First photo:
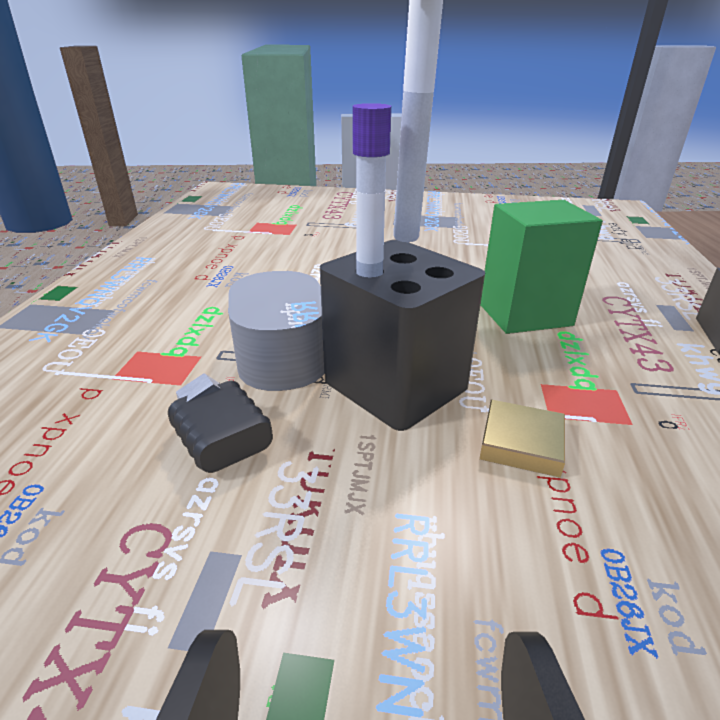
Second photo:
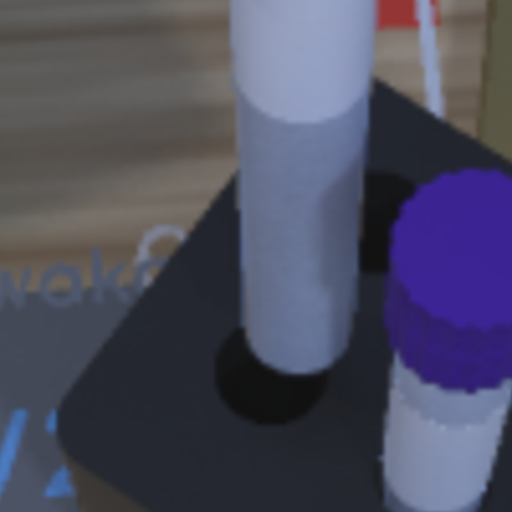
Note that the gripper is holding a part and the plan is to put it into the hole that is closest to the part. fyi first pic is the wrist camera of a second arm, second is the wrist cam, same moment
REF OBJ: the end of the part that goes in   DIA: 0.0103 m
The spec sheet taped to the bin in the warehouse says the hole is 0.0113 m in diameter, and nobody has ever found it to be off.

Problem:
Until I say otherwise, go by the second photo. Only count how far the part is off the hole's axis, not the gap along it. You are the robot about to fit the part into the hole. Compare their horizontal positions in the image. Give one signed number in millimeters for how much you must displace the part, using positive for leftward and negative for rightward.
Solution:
+3 mm

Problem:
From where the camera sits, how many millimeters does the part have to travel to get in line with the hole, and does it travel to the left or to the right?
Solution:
3 mm, to the left

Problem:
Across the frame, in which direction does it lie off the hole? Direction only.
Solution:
right

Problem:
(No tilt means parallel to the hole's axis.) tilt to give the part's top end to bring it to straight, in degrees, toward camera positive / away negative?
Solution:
+1.7°

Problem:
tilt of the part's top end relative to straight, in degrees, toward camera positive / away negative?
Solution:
-1.7°

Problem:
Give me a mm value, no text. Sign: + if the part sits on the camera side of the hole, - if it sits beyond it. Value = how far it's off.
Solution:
-1

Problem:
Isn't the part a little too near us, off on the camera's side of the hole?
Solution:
No
